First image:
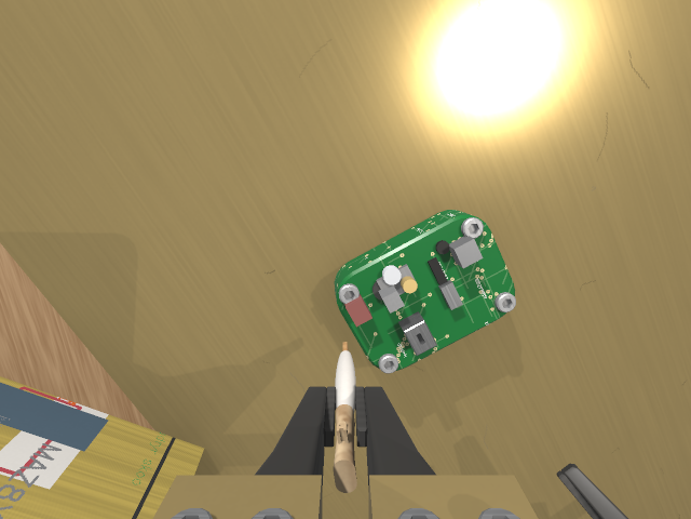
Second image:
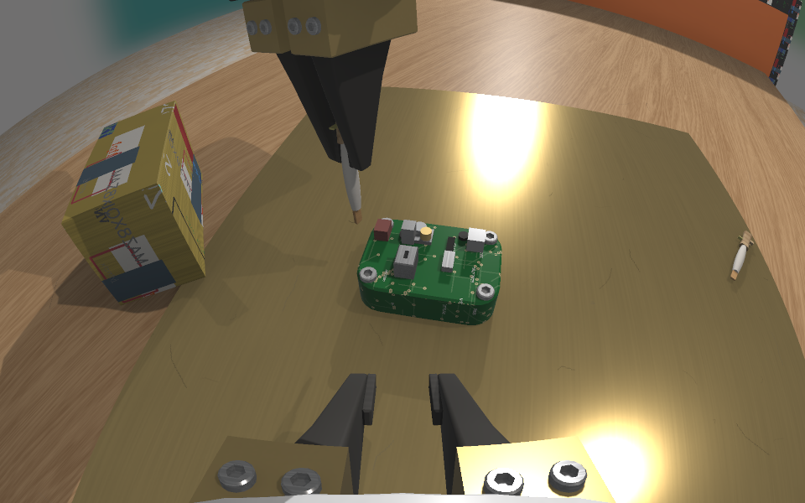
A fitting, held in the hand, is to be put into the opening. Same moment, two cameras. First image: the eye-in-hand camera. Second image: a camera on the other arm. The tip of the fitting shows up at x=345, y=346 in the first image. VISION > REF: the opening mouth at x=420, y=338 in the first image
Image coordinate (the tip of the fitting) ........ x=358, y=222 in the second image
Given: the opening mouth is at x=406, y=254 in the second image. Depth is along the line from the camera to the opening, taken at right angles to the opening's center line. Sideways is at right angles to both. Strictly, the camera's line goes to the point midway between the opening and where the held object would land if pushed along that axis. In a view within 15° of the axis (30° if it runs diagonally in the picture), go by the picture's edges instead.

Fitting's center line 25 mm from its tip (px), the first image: x=345, y=391
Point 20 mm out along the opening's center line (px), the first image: x=440, y=372
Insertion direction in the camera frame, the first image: [-0.08, -0.25, 0.97]
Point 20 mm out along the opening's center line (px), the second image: x=405, y=213
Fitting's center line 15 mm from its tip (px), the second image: x=353, y=189
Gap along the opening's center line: 2.7 mm
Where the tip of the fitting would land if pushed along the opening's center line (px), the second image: x=359, y=227
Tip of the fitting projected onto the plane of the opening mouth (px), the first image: x=345, y=342
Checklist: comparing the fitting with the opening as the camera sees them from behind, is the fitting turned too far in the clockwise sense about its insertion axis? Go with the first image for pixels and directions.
Yes
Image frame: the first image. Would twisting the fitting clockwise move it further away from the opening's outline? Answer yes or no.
Yes
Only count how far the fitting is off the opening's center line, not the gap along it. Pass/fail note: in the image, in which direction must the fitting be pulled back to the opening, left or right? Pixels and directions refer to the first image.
Right
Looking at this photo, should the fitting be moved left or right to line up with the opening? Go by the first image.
It should be moved right.
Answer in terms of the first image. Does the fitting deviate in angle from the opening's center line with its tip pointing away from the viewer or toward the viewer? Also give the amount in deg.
3° away
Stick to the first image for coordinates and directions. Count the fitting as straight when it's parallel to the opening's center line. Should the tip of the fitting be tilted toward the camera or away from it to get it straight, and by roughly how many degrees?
Toward the camera, 3°
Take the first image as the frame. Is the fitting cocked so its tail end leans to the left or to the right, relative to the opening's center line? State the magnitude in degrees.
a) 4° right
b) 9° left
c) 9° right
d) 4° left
d
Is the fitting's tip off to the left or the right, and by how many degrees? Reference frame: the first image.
The right, 4°
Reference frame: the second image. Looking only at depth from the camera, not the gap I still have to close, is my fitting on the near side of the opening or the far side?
It's on the far side.
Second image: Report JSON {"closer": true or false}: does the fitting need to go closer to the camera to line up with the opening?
{"closer": true}
